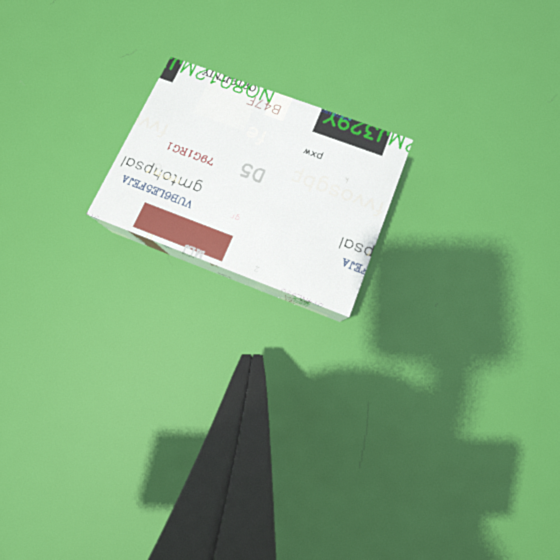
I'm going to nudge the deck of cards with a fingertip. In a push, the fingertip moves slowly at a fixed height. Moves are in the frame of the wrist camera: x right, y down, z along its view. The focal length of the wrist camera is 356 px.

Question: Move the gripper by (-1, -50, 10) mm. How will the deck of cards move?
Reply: It slides along with almost no turn.
